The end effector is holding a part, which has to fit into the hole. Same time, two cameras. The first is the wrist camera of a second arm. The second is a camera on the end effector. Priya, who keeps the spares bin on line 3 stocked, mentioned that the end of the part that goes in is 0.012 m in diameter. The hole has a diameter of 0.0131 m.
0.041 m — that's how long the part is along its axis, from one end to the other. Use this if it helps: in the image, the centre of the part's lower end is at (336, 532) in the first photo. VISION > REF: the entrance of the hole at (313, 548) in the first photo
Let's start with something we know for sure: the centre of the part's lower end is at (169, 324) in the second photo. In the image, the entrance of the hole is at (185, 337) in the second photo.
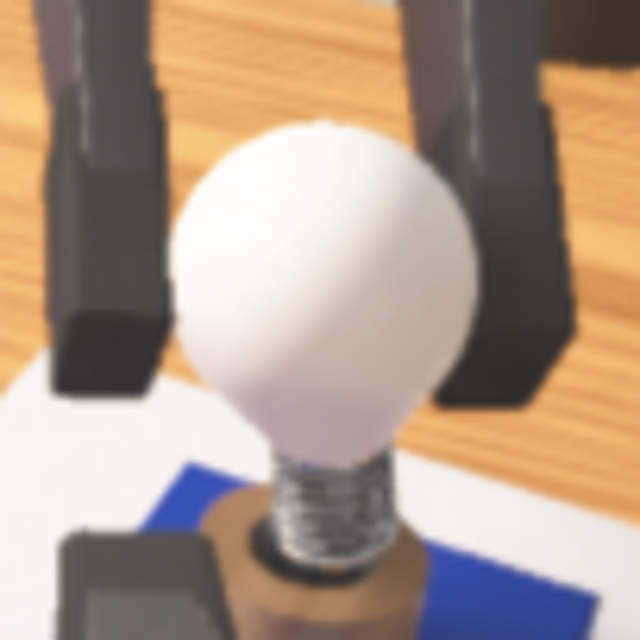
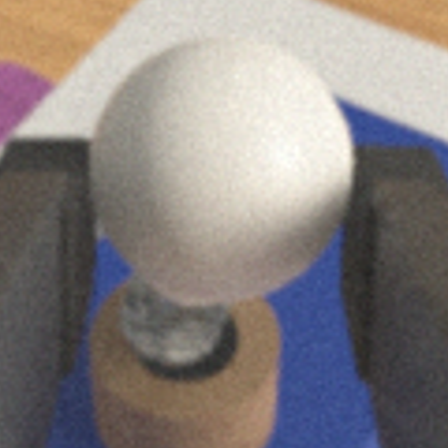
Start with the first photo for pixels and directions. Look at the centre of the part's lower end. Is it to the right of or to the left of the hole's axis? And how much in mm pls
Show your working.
Lower end at (336, 532), hole at (313, 548)
Gap along the axis ≈ 2.2 mm
Pushed straight in, it lands at (333, 550)
Its miss has a component of 19.9 px to the right
Scale that way ≈ 10.45 px/mm
Offset = 19.9 / 10.45 = 1.9 mm
Answer: 1.9 mm right

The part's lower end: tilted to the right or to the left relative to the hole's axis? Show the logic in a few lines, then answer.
Lower end at (336, 532)
30 mm back along its center line: (319, 260)
If it were straight, that would be at (387, 258)
The difference has a component of 66.5 px to the left
At about 11.3 px/mm, that's 66.5 / 11.3 = 5.9 mm
Its top leans asin(5.9 / 30) = 11° that way, so its lower end points to the right
Answer: right

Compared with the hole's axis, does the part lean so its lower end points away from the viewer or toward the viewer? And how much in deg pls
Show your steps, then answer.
If it were straight, the part would be seen about 55° from end-on
It's seen about 53° from end-on
Its top leans 55 - 53 = 2° toward the viewer, so its lower end points away from the viewer
Answer: 2 deg away

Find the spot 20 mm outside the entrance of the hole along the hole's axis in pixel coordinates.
(345, 372)

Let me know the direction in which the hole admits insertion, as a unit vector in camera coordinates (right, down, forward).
[-0.08, 0.81, 0.59]

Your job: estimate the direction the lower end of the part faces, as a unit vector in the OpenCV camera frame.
[0.12, 0.80, 0.59]

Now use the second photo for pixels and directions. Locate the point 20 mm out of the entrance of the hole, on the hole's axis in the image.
(185, 226)

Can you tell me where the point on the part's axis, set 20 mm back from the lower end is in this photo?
(204, 216)

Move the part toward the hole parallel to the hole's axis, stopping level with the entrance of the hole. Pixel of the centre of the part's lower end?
(169, 335)

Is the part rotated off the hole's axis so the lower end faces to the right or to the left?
left
